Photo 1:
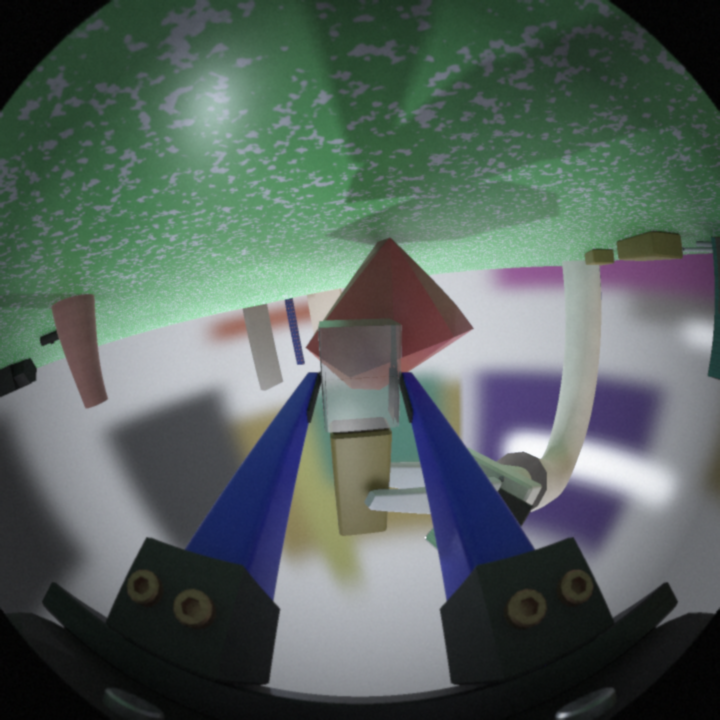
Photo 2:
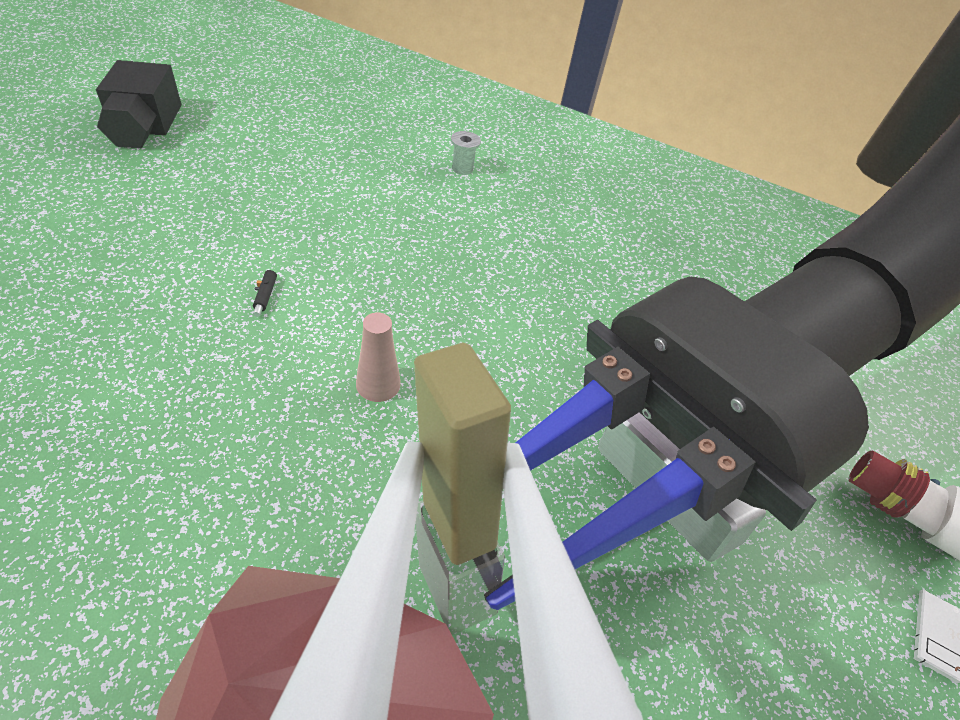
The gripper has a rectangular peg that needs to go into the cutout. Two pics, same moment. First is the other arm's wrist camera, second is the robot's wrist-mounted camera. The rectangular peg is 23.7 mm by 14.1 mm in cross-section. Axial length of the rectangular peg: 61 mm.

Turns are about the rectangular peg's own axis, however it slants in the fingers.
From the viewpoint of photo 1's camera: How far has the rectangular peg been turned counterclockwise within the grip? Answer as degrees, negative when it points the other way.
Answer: -25

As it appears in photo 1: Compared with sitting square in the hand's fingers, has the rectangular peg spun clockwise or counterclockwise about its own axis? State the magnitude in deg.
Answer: clockwise, 25 deg

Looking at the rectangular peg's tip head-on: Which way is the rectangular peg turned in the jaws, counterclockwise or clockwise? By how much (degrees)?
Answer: clockwise, 25 deg

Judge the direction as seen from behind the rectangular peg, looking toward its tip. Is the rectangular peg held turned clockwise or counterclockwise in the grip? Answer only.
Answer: counterclockwise
